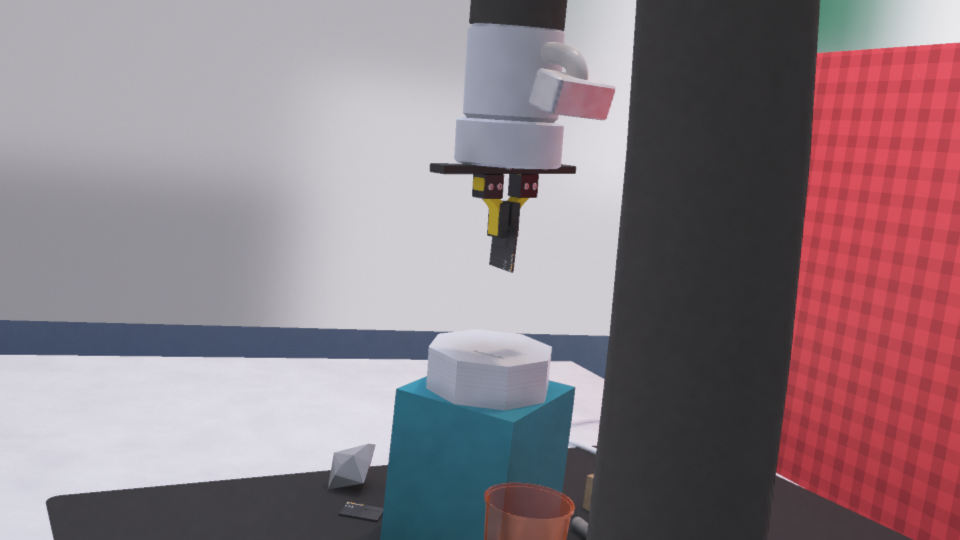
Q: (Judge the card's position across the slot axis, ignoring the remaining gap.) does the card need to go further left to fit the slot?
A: yes
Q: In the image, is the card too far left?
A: No
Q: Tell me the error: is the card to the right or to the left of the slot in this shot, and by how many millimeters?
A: To the right, 4.0 millimeters
